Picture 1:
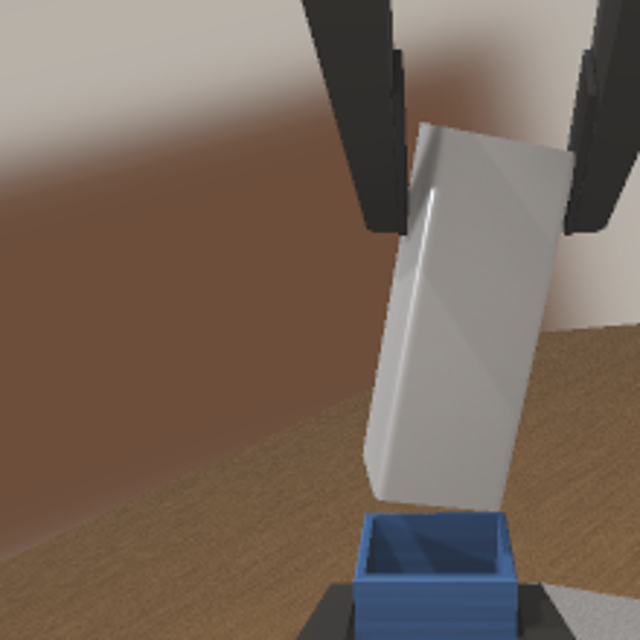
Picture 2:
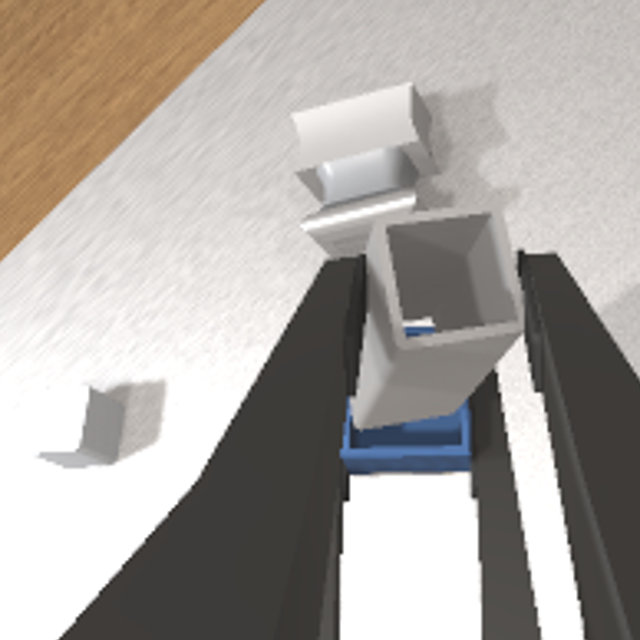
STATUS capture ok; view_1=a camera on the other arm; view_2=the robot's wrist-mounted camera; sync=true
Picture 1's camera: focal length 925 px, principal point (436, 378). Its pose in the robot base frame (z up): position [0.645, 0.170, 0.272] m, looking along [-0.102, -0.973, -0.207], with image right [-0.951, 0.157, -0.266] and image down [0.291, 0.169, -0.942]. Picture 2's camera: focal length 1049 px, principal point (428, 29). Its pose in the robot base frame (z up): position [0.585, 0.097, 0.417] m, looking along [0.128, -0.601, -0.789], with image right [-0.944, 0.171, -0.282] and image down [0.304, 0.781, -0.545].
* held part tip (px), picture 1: (428, 480)
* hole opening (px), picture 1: (435, 542)
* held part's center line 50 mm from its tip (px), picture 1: (489, 171)
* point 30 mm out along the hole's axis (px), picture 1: (435, 366)
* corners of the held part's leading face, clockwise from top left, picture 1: (361, 451), (474, 463), (501, 512), (375, 500)
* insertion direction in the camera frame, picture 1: [0.00, 0.96, 0.27]
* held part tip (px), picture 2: (397, 367)
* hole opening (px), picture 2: (405, 388)
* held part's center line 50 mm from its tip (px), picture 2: (444, 283)
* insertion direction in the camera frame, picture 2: [0.02, 0.52, 0.85]
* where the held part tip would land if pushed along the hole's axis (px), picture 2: (400, 380)
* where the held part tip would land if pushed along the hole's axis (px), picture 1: (428, 538)
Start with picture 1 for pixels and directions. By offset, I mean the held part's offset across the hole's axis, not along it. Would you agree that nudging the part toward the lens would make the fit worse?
No
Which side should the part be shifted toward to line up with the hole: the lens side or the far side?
the lens side
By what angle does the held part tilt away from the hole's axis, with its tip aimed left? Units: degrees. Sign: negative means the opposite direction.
11
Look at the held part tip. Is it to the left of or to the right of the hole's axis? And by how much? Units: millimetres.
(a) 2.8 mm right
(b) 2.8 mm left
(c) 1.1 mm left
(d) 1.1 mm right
c
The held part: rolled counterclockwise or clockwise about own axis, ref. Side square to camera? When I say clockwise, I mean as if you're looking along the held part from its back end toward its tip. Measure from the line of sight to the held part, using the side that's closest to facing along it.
counterclockwise
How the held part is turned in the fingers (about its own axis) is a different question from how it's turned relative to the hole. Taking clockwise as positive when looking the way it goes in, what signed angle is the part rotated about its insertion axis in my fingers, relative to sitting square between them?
-10°
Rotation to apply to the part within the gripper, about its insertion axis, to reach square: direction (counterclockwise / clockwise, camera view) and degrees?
clockwise, 10°
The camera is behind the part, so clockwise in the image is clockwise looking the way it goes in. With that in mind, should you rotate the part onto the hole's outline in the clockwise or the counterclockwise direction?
Rotate it in the clockwise direction.
